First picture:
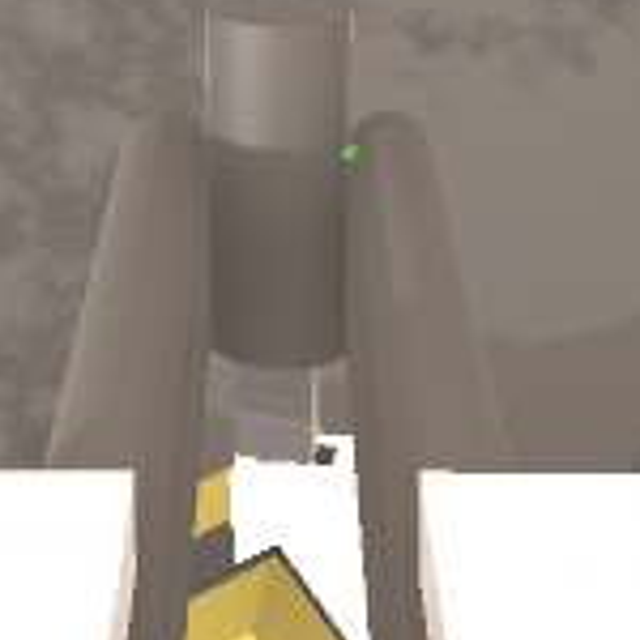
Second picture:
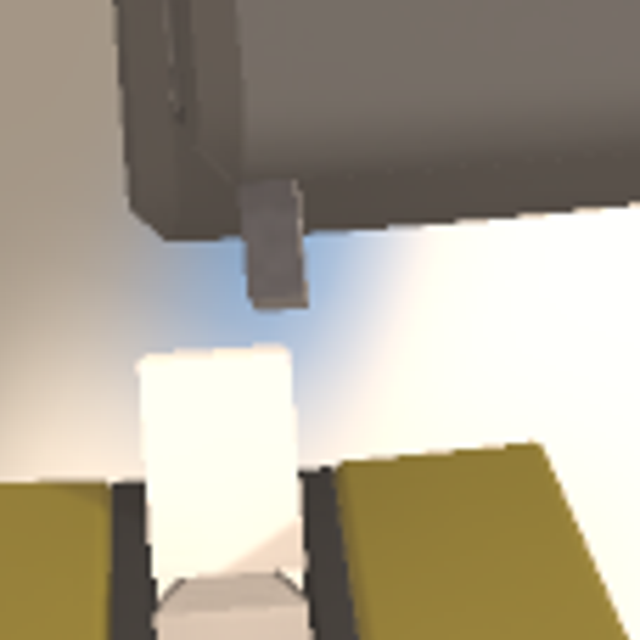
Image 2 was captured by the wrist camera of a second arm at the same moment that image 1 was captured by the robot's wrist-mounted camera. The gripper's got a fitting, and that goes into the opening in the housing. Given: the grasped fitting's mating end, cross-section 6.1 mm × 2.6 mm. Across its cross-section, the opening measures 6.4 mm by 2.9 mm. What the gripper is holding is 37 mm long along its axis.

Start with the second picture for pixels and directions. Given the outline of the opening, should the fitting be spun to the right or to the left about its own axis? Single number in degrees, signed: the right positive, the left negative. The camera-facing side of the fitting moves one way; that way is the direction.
+4
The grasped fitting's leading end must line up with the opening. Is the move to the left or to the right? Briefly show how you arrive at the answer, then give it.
Tip at (279, 303), opening at (213, 351)
Gap along the axis ≈ 2.0 mm
Pushed straight in, it lands at (282, 345)
Its miss has a component of 69.8 px to the right
Scale that way ≈ 21.38 px/mm
Offset = 69.8 / 21.38 = 3.3 mm
Answer: left
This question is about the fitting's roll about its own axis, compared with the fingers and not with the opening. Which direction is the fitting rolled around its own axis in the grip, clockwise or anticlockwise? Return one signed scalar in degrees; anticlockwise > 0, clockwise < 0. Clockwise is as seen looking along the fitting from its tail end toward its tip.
-15
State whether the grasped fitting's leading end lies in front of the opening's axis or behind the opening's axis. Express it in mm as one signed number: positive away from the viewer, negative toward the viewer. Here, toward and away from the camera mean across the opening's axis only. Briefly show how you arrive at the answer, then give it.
The second picture: tip at (279, 303), opening at (213, 351)
The first picture: tip at (277, 452), opening at (297, 453)
Let g be the gap along the axis, d the offset away from the second picture's camera, and s the offset to the right in the second picture
s ≈ 3.3 mm
In the second picture it looks 2.0 mm out along the axis: 1.0 g - 0.02 d = 2.0
In the first picture it looks -1.6 mm across the axis (right is positive): 0.97 d - 0.23 s = -1.6
Solving: g = 2.0 mm, d = -0.9 mm
Answer: -0.9
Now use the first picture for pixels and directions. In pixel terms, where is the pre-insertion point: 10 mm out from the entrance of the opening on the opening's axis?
(288, 342)
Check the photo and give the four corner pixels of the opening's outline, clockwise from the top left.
(263, 442), (338, 445), (333, 464), (256, 461)
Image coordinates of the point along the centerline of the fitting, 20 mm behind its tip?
(277, 220)
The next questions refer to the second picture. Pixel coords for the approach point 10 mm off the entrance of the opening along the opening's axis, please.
(198, 148)
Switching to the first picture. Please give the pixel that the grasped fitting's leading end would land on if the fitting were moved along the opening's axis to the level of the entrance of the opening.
(279, 475)
